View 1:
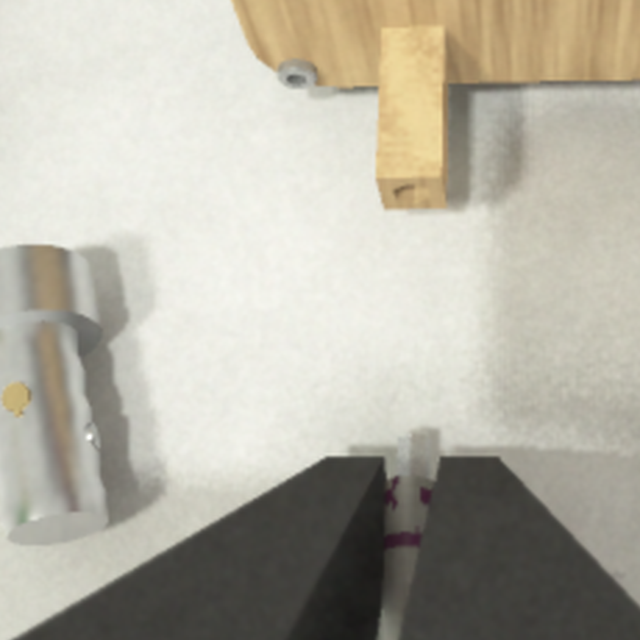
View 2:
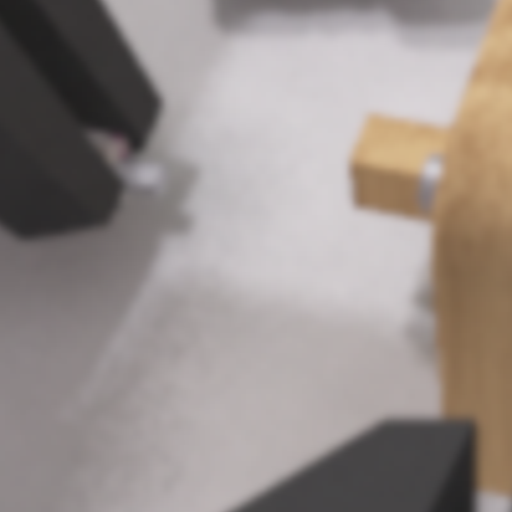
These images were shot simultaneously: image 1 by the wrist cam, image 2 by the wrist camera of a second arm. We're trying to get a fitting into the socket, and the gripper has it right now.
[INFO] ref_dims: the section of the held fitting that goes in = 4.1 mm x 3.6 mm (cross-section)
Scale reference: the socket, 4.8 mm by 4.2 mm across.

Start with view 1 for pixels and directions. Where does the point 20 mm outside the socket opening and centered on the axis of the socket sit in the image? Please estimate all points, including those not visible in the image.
[408, 356]
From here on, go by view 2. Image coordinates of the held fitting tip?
[161, 181]
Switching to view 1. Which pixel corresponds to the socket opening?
[411, 193]
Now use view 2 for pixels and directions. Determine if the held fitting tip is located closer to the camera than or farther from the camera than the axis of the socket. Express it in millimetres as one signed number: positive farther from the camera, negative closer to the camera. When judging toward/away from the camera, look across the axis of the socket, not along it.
9.0
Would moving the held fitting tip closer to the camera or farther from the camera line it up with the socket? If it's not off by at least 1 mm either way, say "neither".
closer
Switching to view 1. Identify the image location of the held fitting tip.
[414, 439]
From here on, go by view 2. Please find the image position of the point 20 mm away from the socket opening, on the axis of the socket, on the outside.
[196, 129]
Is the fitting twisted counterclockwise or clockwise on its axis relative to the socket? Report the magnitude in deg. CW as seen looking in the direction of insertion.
Unclear from this view: somewhere between 8° clockwise and 20° counterclockwise. I'd look again from closer, or from another side.
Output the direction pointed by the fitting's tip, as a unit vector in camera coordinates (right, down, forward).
[0.97, 0.19, -0.12]
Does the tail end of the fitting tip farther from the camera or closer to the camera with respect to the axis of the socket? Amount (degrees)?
0°
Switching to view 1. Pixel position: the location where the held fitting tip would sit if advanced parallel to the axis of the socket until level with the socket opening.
[418, 234]
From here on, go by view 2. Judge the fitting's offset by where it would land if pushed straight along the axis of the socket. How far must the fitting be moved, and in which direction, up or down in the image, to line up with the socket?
6.8 mm up
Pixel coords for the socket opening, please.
[360, 160]
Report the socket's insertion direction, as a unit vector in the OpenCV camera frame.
[0.97, 0.19, -0.12]
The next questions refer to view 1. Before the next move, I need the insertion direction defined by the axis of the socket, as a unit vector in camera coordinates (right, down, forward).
[0.00, -0.94, 0.33]
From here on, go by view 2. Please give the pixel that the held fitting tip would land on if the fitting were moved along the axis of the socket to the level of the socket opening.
[368, 222]
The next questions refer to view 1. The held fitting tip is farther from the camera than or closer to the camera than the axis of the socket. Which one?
farther
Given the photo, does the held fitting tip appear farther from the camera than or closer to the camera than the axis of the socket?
farther
